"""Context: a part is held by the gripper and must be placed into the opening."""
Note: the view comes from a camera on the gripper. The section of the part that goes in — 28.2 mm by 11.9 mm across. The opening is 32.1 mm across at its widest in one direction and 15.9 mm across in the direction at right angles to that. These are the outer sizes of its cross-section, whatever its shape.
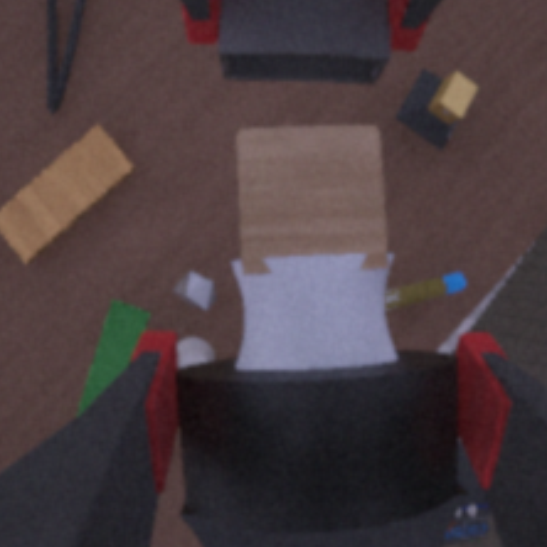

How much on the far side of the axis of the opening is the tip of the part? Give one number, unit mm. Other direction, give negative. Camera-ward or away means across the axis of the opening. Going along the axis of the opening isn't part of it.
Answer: -5.5

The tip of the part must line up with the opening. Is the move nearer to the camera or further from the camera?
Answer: Further

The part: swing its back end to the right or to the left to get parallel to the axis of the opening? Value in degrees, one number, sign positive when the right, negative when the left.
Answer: -4

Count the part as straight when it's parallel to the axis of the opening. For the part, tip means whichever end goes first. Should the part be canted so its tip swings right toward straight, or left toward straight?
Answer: Right

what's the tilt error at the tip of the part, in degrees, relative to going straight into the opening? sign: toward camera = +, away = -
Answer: -2°

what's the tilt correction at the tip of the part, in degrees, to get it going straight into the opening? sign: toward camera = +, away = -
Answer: +2°

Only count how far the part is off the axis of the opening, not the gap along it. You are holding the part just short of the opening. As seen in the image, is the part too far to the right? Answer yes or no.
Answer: Yes

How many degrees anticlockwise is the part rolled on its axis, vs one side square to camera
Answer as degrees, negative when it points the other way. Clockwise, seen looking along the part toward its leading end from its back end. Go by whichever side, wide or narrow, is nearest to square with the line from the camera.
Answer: -5
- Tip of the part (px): (306, 133)
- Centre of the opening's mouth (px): (302, 68)
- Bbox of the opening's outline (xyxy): [227, 55, 381, 82]
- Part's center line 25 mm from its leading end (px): (312, 254)
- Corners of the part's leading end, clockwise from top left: (240, 129), (375, 125), (365, 139), (242, 143)
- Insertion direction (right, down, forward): [0.02, -1.00, -0.05]
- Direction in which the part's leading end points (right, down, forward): [-0.05, -1.00, -0.02]
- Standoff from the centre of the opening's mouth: 16.4 mm
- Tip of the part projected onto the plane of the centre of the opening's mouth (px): (307, 60)
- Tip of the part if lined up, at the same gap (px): (301, 139)
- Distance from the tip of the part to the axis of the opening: 5.6 mm
